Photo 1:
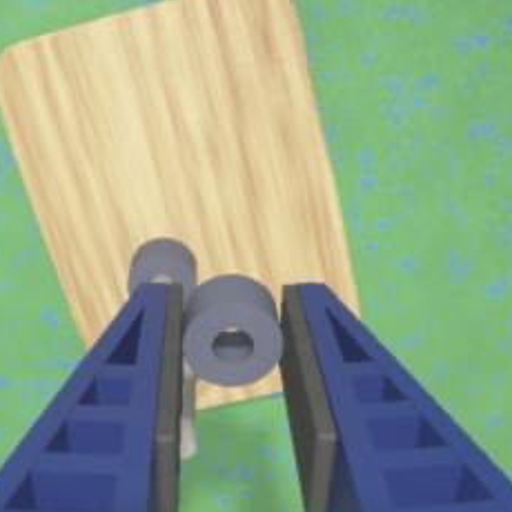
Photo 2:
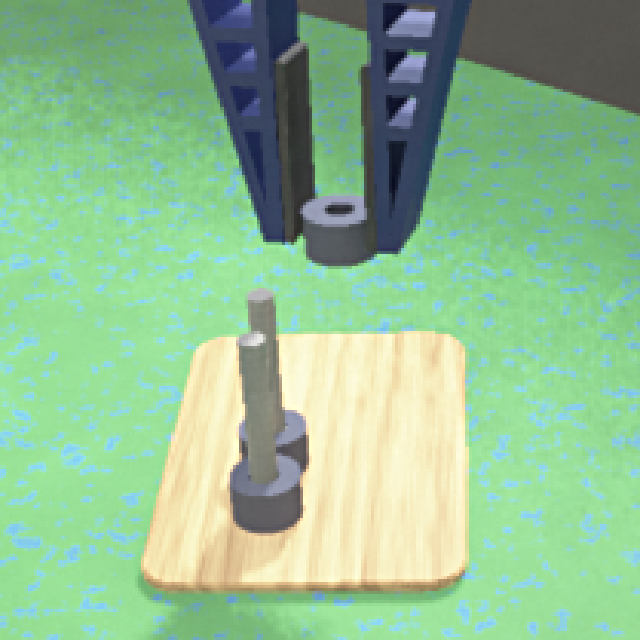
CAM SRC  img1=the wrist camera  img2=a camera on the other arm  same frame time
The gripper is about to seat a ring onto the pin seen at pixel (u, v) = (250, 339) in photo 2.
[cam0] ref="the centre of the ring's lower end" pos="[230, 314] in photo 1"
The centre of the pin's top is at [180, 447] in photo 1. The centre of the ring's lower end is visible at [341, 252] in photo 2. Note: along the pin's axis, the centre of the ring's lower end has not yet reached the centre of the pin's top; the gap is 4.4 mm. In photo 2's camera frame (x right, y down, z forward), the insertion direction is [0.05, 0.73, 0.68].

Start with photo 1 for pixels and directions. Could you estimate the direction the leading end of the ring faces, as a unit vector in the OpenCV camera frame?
[0.00, -0.33, 0.95]
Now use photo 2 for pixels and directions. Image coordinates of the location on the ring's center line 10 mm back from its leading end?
[339, 211]
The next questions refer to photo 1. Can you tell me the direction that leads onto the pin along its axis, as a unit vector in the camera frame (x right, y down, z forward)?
[0.00, -0.33, 0.94]
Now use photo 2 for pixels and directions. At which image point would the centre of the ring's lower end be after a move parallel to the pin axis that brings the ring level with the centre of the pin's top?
[342, 269]
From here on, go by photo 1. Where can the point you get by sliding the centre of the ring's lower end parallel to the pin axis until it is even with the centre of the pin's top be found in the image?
[229, 302]
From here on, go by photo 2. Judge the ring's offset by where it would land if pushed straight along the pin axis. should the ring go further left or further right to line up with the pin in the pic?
further left
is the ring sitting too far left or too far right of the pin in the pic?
too far right
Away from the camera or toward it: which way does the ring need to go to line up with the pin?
toward
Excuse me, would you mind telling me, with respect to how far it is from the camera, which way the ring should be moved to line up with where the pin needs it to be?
Nearer the camera
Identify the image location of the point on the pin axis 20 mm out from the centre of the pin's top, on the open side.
[241, 253]
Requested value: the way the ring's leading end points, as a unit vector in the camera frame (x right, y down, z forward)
[0.05, 0.73, 0.68]
